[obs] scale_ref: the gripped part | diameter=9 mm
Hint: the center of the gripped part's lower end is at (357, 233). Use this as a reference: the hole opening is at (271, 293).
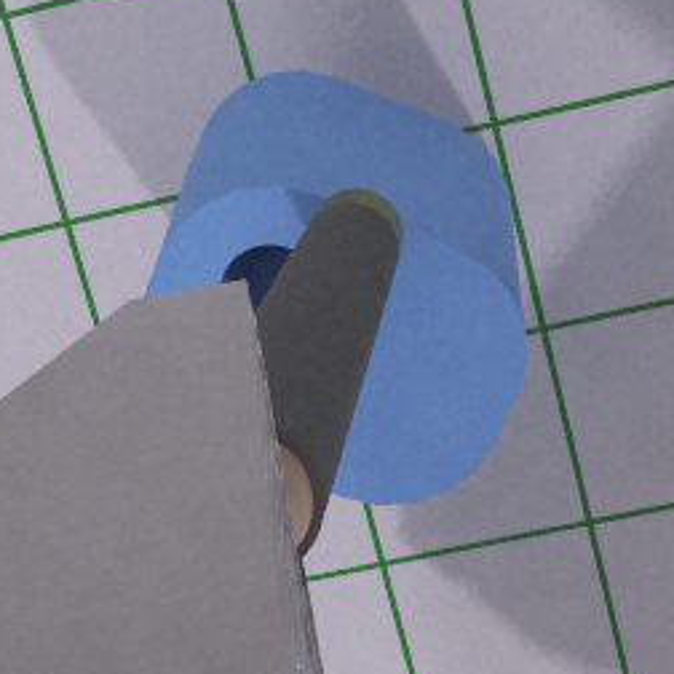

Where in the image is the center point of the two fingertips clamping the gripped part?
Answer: (224, 470)

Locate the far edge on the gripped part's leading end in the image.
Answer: (351, 269)

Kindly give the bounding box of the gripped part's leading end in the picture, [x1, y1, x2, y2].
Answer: [320, 197, 393, 269]

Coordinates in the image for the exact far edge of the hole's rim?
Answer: (264, 341)

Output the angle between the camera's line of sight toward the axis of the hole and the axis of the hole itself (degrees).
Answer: 20°

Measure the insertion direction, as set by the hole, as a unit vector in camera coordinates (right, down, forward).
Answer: [0.08, -0.31, 0.95]

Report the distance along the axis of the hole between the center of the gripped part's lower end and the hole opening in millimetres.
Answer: 2.4 mm

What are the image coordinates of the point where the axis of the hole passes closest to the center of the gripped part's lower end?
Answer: (269, 302)

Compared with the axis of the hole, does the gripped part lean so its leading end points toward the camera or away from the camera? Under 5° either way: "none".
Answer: away

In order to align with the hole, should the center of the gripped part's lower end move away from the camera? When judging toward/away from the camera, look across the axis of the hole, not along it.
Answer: yes

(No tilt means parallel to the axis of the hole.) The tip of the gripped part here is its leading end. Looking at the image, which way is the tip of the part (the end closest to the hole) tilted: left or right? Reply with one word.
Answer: right
